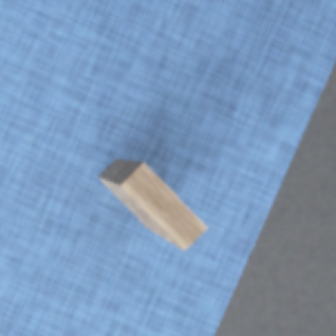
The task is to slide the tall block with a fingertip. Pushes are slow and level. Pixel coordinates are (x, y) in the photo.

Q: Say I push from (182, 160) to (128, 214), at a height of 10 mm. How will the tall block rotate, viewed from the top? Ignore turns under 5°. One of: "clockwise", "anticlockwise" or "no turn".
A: clockwise
